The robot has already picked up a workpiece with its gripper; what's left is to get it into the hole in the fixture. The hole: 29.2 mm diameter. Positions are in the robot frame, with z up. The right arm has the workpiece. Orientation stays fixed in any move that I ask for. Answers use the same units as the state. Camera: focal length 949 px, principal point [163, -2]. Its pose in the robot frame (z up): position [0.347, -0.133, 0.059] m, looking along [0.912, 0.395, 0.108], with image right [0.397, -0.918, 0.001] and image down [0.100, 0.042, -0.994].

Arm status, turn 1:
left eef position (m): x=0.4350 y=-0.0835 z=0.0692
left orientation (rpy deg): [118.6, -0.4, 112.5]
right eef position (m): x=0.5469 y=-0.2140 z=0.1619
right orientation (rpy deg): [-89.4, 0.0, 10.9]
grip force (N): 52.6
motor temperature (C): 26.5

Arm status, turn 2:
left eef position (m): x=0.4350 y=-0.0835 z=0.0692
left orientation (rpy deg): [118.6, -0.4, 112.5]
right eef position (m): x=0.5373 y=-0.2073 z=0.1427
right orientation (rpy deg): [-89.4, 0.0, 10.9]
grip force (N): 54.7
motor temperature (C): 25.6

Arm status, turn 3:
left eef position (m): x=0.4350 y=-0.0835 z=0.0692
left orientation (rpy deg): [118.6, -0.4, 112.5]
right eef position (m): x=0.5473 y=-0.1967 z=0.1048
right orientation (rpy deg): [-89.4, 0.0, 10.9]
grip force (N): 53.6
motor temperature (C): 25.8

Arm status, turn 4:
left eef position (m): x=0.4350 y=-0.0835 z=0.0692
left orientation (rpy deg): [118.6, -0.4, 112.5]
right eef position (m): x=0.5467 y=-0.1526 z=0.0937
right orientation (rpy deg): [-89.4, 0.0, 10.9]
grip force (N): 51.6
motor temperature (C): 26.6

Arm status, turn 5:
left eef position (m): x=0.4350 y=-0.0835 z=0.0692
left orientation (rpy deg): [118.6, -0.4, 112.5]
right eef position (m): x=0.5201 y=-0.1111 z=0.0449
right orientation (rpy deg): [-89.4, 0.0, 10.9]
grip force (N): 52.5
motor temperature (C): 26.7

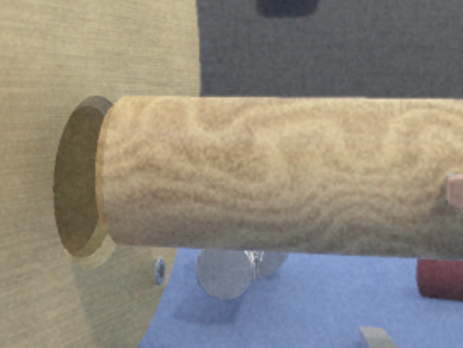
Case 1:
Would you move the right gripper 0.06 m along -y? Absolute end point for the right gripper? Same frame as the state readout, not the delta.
x=0.5201 y=-0.1711 z=0.0449
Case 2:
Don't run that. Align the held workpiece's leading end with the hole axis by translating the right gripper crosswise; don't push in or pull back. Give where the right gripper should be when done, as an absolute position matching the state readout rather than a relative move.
x=0.5250 y=-0.1111 z=0.0422
